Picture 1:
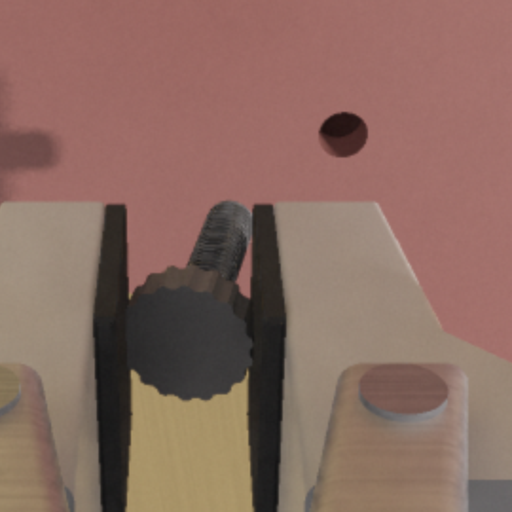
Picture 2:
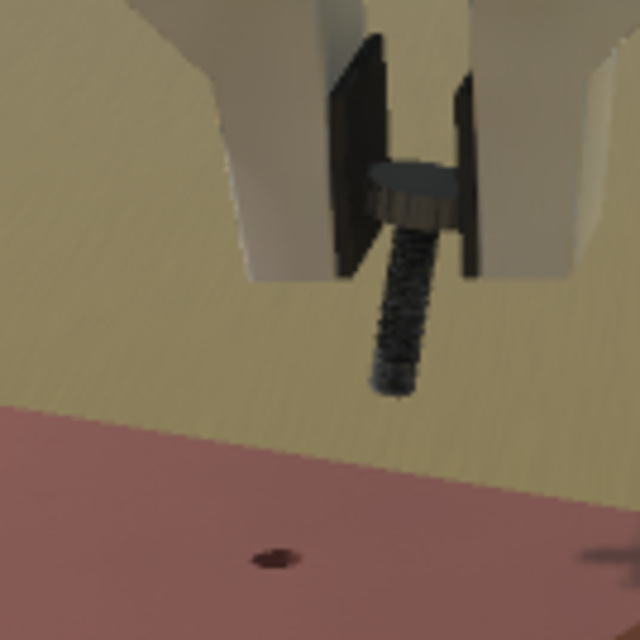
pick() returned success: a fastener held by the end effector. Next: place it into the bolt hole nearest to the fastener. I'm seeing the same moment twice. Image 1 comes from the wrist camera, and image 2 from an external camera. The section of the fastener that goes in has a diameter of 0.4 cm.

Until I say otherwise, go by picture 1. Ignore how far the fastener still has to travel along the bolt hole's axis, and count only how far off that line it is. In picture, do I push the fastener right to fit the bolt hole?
Yes
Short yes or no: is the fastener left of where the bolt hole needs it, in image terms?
Yes
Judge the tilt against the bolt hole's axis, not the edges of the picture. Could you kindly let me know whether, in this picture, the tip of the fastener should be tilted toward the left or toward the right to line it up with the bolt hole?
The tip should be tilted toward the left.
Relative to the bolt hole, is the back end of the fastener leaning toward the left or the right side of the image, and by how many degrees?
Toward the left side, 11 degrees
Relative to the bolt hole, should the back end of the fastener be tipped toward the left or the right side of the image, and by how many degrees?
Toward the right side, 11 degrees
